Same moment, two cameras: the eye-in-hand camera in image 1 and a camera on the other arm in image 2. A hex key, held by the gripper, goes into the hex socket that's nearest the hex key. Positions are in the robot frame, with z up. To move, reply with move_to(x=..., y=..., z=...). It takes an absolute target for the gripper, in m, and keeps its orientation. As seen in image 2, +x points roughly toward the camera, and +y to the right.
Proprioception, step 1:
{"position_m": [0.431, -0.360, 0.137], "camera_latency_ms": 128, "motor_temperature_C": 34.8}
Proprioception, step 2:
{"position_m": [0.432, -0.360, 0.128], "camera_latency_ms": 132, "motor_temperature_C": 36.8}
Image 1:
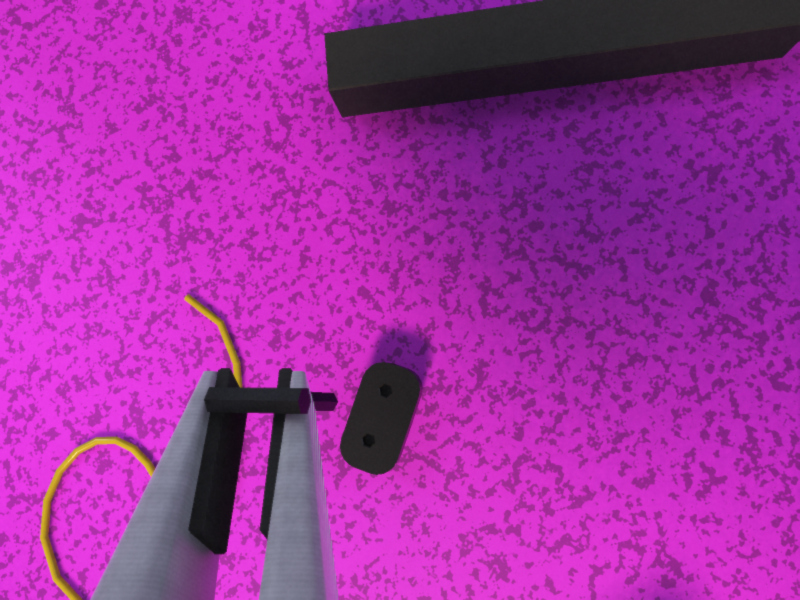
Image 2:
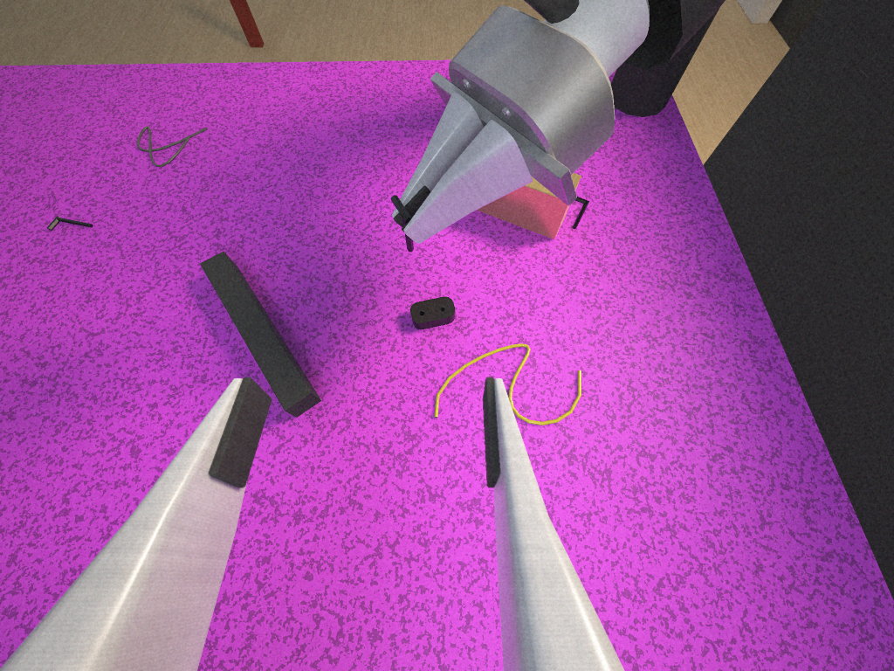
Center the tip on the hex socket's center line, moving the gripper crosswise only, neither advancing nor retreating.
move_to(x=0.432, y=-0.359, z=0.128)
